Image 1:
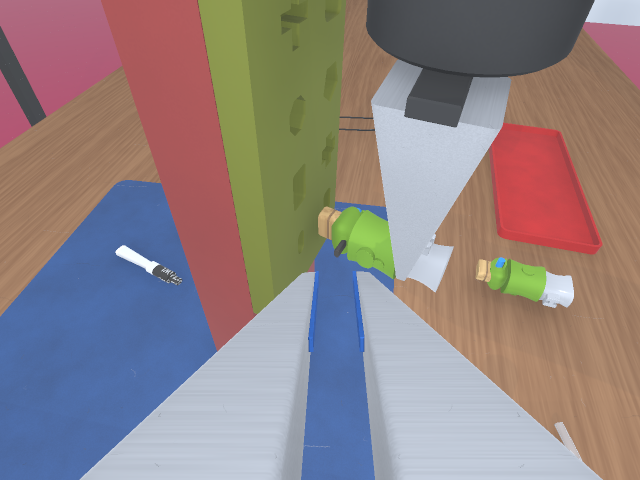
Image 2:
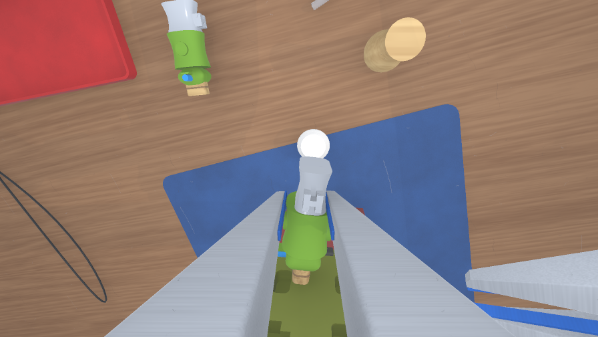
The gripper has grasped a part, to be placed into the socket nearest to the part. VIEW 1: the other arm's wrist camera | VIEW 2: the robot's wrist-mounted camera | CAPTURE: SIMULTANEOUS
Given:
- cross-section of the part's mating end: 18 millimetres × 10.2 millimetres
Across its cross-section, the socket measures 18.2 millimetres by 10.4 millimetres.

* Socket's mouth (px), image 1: (326, 202)
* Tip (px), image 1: (322, 220)
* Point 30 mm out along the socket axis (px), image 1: (376, 216)
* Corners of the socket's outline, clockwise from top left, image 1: (330, 185), (329, 209), (322, 219), (323, 195)
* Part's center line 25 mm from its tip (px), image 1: (361, 236)
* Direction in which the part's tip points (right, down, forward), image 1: [-0.87, -0.36, 0.33]
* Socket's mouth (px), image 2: (282, 280)
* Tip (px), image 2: (300, 273)
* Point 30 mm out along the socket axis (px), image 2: (280, 238)
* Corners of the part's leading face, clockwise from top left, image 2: (293, 263), (308, 264), (308, 285), (292, 283)
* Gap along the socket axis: 1.9 mm
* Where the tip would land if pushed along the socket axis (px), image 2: (300, 276)
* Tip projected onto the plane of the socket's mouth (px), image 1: (319, 219)
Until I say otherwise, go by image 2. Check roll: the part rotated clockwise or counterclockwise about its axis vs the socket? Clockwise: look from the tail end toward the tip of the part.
Counterclockwise
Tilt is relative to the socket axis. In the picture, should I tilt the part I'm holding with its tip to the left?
No
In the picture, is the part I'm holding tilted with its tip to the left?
Yes
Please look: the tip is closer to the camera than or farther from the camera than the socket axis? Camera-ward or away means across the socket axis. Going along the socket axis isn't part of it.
Farther
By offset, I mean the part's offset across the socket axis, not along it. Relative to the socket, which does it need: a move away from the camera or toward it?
toward
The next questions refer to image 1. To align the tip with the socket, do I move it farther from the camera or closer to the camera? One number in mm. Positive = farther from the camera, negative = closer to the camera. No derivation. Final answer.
+4.5
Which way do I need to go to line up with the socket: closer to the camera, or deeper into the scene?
Deeper into the scene.
